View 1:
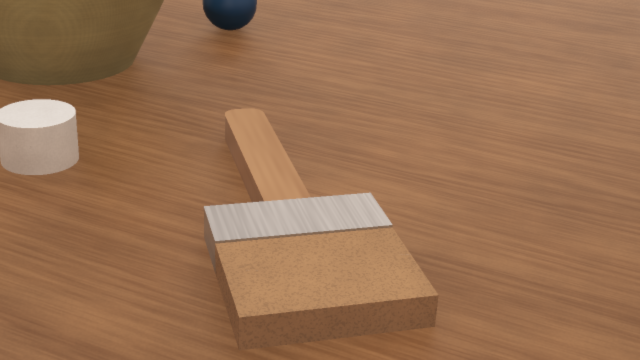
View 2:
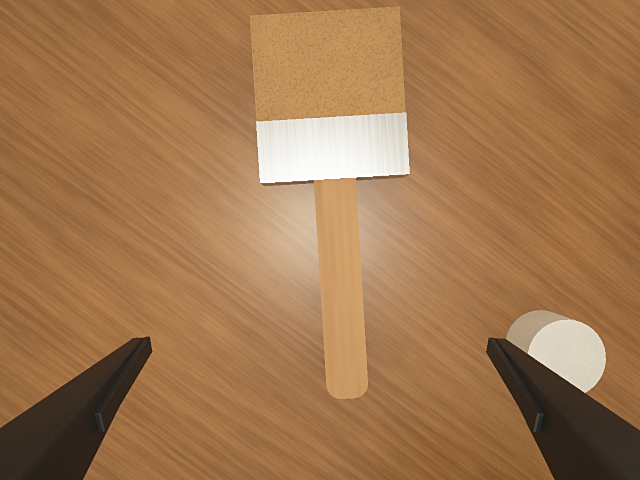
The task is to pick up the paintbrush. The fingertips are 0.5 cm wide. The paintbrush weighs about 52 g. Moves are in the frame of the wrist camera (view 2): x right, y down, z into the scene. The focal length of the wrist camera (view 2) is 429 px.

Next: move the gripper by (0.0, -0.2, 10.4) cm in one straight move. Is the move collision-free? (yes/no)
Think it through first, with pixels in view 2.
Path of the gripper's tip: (319, 344) to (319, 289)
Height above the table: 8.4 cm to -2.1 cm
After 8.3 cm, a finger hits the table at (222, 299).
Answer: no
